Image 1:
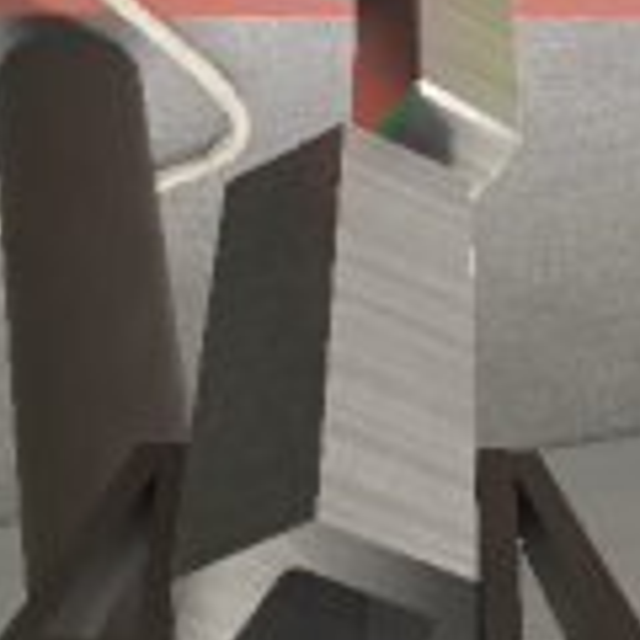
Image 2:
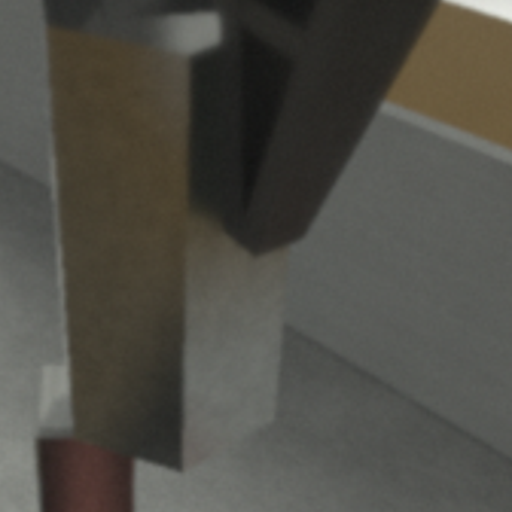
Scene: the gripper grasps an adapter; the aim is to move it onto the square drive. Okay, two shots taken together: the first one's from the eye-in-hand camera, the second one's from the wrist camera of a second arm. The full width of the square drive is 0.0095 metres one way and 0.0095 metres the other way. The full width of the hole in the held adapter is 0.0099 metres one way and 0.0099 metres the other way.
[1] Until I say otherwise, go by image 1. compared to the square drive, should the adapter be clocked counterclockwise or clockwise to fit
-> clockwise
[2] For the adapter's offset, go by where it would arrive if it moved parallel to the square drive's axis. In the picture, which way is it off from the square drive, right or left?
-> left
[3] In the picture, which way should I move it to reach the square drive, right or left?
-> right
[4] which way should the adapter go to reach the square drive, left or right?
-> right
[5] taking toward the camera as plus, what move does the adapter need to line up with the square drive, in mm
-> +5.0 mm
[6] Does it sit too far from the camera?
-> Yes.
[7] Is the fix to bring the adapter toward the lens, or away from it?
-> Toward the lens, 5.0 mm.
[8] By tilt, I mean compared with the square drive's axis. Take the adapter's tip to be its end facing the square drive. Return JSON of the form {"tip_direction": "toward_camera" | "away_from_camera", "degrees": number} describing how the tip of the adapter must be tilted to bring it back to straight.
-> {"tip_direction": "toward_camera", "degrees": 2.1}
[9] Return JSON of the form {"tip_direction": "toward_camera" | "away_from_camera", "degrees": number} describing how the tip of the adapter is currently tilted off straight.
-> {"tip_direction": "away_from_camera", "degrees": 2.1}
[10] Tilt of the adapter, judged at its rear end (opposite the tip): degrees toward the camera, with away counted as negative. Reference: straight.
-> 2.1°
